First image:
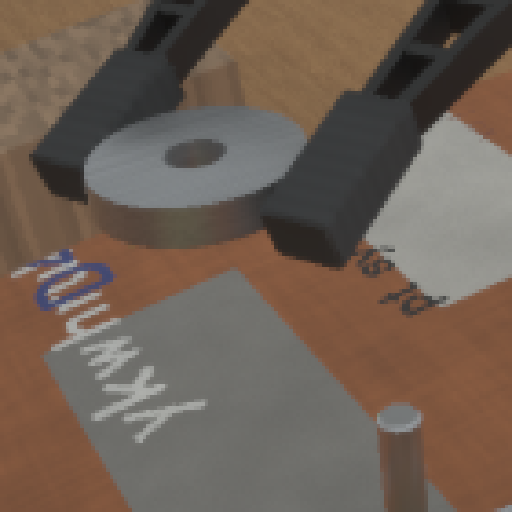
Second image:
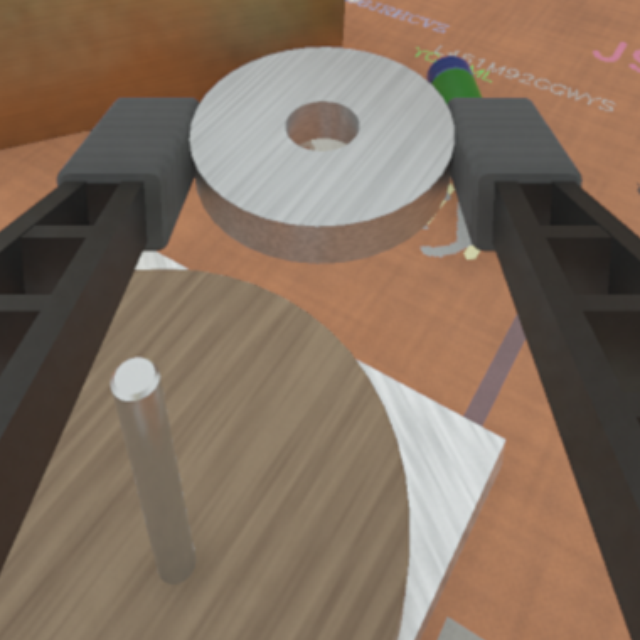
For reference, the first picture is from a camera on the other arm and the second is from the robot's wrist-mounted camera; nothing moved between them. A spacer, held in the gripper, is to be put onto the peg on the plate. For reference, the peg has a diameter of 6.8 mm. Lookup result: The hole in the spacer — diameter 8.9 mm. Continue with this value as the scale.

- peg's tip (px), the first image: [398, 414]
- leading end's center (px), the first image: [200, 193]
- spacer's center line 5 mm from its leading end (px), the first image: [195, 161]
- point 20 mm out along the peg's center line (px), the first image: [389, 299]
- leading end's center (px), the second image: [323, 163]
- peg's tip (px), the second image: [134, 375]
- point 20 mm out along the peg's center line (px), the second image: [113, 281]
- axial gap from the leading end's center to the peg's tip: 34.0 mm
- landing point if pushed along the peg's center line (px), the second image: [325, 335]
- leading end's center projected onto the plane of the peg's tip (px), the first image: [230, 391]

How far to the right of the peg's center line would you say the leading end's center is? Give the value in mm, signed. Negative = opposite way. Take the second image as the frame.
+27.1

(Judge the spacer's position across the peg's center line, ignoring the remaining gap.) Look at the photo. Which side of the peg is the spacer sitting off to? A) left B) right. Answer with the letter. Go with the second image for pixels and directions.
B

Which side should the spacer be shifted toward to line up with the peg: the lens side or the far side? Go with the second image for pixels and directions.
the lens side

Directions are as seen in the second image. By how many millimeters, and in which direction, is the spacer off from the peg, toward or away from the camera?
0.9 mm away from the camera
